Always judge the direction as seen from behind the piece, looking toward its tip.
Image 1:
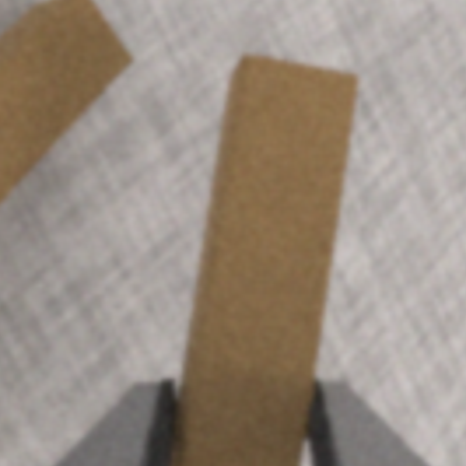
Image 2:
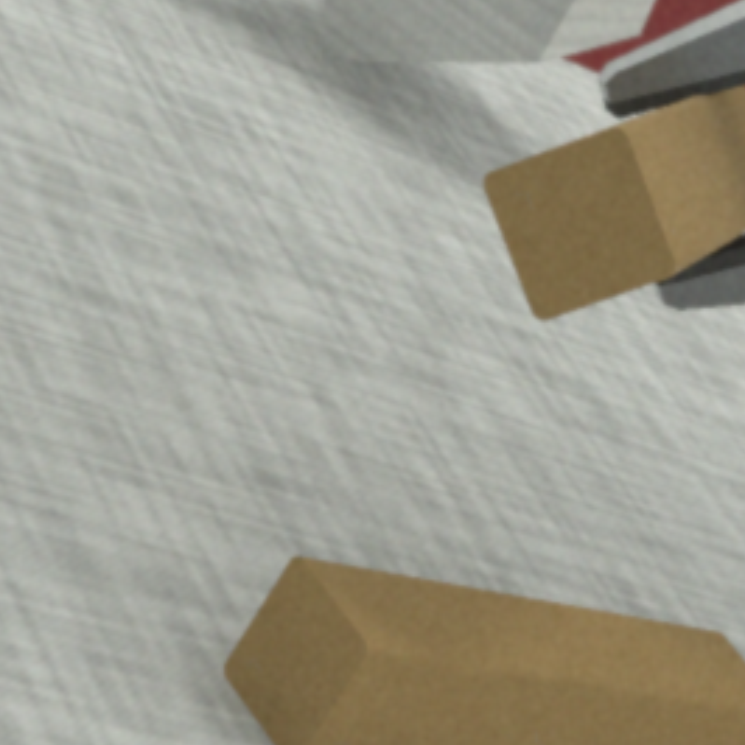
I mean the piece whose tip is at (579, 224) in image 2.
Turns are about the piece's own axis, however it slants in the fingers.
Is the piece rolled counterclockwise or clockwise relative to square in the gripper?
Clockwise

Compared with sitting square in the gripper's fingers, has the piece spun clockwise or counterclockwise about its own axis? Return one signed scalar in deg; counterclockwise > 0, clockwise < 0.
-8
